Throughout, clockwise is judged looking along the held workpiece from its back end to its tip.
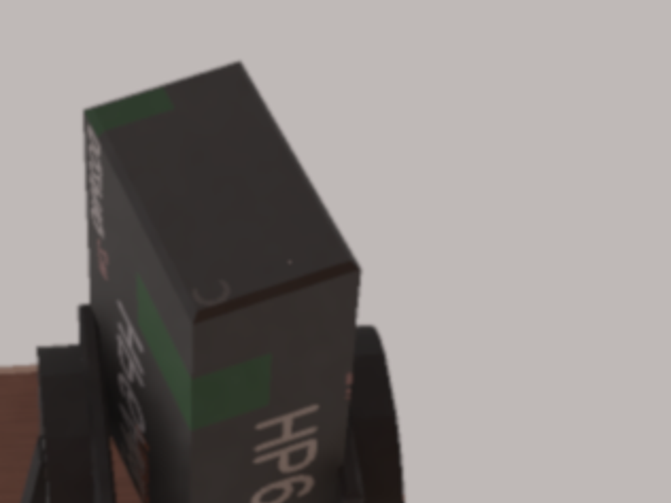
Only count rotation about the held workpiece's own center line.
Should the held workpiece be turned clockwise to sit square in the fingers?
No
